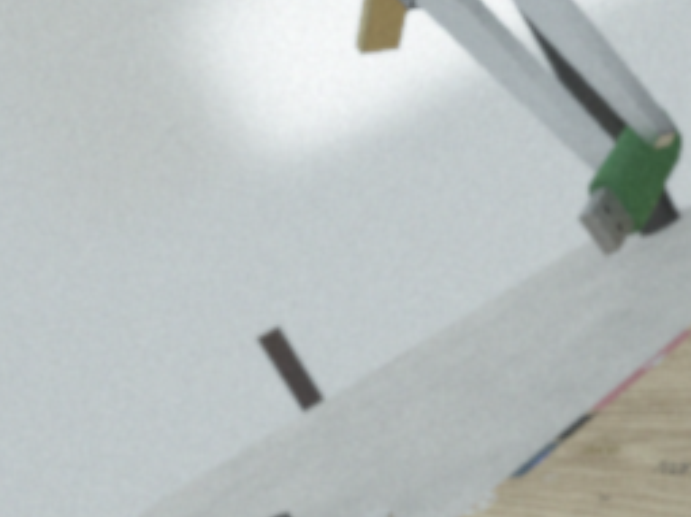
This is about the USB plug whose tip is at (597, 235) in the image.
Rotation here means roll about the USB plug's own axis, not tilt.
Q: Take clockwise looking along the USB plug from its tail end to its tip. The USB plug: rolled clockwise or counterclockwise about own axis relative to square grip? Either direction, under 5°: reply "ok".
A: counterclockwise
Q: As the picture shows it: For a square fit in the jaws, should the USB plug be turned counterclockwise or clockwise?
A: counterclockwise
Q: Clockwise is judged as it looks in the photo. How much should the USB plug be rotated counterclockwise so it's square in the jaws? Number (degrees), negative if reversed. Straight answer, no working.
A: 32
